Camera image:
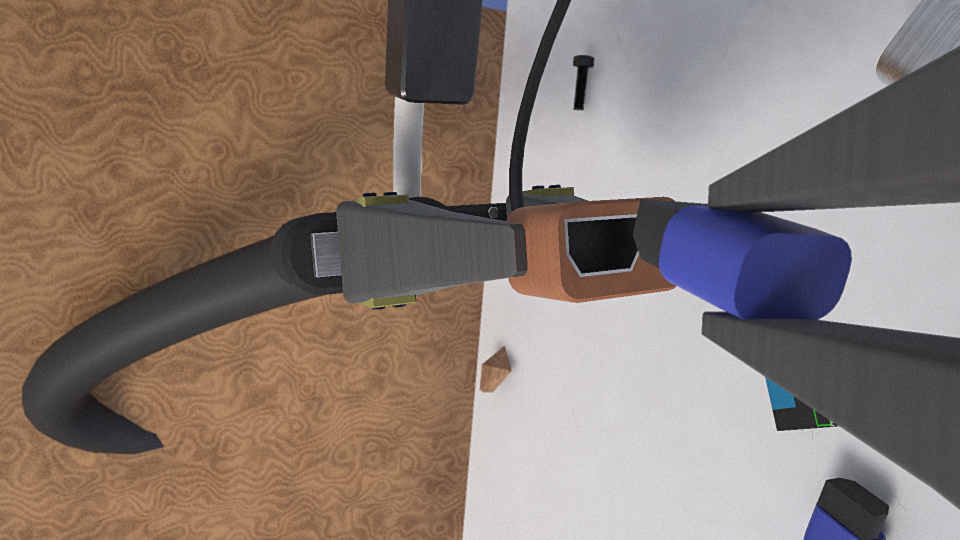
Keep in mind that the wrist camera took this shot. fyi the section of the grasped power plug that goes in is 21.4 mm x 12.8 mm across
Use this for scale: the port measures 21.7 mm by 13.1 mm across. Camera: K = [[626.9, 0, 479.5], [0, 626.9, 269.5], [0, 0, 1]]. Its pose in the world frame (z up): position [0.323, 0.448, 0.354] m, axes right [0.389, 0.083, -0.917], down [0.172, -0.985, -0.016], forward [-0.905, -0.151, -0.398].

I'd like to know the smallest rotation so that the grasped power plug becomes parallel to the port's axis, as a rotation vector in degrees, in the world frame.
[0, 3, 15]

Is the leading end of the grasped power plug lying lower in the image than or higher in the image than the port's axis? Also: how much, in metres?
Higher, 0.0032 m

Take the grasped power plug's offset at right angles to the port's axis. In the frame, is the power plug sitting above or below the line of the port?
Above

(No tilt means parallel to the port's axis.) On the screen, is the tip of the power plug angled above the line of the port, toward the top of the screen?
Yes

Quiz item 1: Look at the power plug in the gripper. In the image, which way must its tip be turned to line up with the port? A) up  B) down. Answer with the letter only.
B

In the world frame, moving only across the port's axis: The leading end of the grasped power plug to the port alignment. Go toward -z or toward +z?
-z

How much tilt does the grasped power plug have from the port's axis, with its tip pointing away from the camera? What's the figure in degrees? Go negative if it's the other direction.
+4.0

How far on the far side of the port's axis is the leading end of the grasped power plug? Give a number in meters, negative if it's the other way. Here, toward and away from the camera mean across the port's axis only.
-0.0017

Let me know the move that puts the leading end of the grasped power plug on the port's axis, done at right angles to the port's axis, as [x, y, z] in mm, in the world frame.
[0.4, -3.1, -1.8]

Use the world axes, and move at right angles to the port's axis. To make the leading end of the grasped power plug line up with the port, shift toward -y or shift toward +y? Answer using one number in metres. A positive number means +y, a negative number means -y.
-0.0031

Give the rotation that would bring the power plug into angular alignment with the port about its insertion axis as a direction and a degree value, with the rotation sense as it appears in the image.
anticlockwise 6.0 deg
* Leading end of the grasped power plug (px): [675, 231]
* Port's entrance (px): [604, 245]
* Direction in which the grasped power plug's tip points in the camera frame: [-0.34, -0.30, 0.89]
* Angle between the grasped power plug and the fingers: 15.3°
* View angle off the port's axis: 35.6°
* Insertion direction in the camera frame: [-0.41, -0.04, 0.91]
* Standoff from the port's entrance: 0.0278 m
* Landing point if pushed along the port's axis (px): [599, 232]
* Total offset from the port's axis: 0.0036 m
